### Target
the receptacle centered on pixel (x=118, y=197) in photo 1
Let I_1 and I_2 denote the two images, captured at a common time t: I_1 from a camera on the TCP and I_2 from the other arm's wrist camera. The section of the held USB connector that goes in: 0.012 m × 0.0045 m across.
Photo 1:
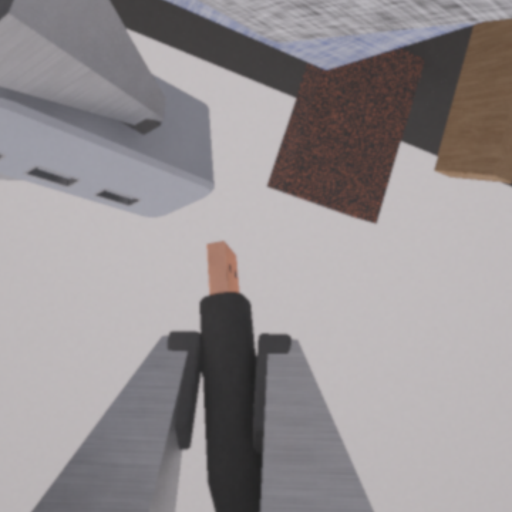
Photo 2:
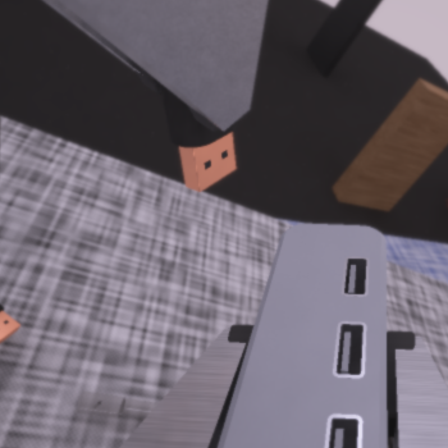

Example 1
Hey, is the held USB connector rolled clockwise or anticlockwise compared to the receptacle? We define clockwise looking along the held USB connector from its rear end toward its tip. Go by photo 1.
clockwise

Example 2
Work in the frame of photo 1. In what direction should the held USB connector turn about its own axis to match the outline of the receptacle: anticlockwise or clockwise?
anticlockwise

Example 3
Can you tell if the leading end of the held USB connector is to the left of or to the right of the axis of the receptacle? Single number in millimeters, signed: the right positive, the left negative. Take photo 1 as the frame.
27

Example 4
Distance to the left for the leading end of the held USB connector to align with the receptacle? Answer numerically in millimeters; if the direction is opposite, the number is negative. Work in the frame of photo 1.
27

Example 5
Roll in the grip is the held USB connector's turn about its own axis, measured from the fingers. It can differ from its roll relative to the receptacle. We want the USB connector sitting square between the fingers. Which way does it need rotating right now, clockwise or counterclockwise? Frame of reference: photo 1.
It needs rotating clockwise, by 10.1°.

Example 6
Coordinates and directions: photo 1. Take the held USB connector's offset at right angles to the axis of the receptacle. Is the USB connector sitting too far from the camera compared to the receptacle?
No

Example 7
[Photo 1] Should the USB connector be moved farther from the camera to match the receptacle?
Yes
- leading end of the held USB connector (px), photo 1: (221, 249)
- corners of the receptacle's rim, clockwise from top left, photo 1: (94, 195), (106, 189), (140, 200), (129, 205)
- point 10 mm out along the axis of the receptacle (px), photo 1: (116, 230)
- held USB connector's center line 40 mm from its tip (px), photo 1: (236, 444)
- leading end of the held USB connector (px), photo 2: (211, 178)
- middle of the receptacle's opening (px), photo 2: (355, 275)
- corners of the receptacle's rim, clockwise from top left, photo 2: (347, 258), (366, 259), (365, 294), (344, 294)
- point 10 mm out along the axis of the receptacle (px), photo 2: (356, 244)
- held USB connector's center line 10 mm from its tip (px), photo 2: (206, 140)
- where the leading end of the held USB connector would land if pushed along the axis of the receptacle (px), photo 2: (222, 259)
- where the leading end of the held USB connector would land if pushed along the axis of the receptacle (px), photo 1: (215, 158)
